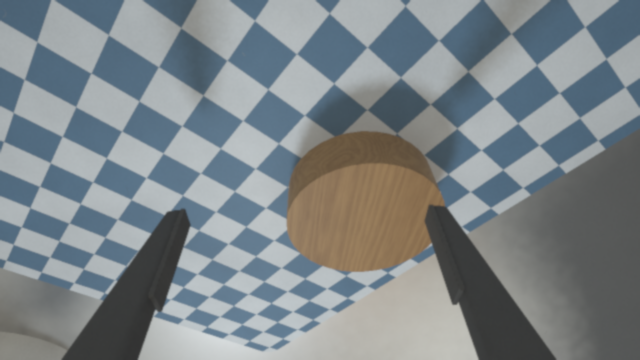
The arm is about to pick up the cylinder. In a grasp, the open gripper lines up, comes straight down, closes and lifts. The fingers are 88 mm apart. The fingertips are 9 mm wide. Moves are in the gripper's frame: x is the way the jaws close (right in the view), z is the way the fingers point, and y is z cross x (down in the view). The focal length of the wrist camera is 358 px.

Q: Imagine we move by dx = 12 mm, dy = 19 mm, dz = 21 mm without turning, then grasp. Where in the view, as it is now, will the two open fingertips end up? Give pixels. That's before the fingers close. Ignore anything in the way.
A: (237, 210) and (432, 207)

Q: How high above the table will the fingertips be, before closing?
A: 11 mm

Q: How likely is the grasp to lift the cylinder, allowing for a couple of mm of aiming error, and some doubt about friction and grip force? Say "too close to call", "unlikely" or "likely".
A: too close to call

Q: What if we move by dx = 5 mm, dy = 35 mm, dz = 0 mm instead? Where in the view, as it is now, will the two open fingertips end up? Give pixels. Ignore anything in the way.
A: (219, 272) and (421, 268)

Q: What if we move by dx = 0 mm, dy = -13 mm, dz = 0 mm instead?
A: (179, 190) and (433, 186)
